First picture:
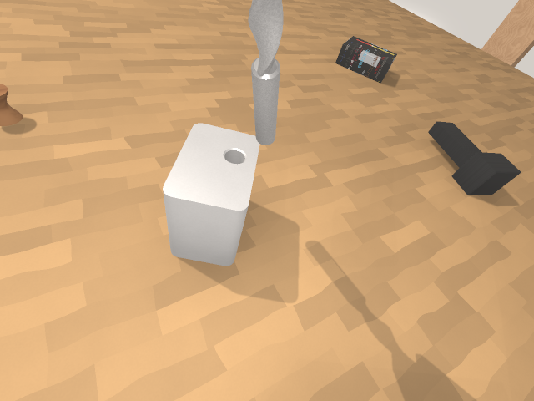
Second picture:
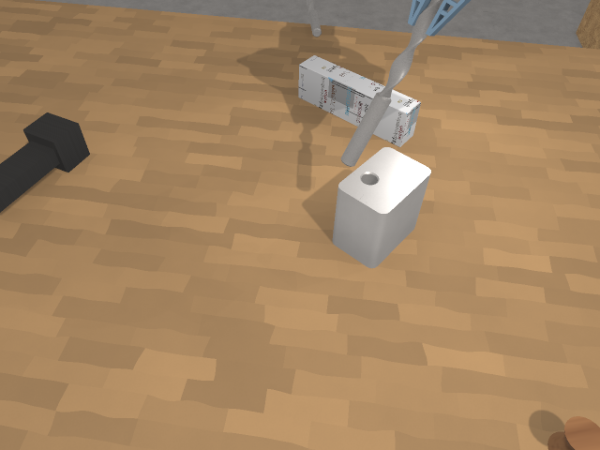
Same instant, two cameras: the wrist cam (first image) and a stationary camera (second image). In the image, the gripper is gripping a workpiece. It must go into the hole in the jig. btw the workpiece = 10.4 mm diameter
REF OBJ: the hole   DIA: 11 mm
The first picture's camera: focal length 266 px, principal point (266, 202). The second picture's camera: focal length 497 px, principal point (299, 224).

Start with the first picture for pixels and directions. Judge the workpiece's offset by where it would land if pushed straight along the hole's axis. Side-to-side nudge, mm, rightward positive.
-14 mm
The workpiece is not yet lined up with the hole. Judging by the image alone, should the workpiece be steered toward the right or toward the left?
Toward the left
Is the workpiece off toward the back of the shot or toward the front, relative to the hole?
Toward the back
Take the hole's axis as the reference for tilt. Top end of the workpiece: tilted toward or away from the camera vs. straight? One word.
toward
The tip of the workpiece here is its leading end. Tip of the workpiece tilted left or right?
Right
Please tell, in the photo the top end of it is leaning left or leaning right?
left
